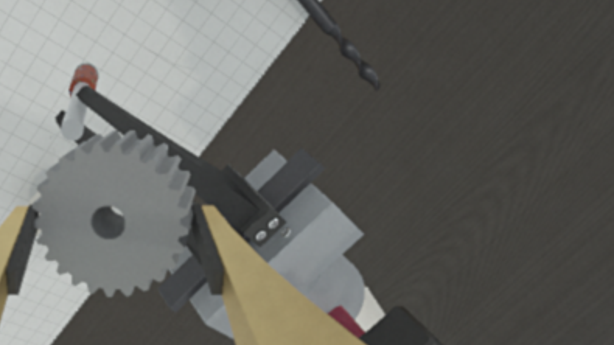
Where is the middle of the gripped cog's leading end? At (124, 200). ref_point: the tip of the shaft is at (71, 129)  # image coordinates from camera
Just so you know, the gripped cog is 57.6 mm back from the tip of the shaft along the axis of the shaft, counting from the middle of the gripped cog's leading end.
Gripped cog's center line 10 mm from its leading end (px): (116, 211)
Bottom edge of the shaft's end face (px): (72, 140)
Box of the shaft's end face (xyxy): [60, 118, 83, 140]
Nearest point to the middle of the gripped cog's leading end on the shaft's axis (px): (56, 187)
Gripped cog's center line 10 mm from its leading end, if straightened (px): (125, 215)
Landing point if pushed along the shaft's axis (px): (122, 139)

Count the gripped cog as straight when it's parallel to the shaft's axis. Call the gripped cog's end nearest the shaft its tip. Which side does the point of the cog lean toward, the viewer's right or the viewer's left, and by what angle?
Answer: The viewer's right, 11.9°

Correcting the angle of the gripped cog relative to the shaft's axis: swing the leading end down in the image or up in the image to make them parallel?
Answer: Up

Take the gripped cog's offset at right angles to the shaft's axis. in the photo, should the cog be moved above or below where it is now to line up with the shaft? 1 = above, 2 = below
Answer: 1

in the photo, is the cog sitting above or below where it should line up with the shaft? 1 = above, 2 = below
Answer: 2
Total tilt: 12.9°
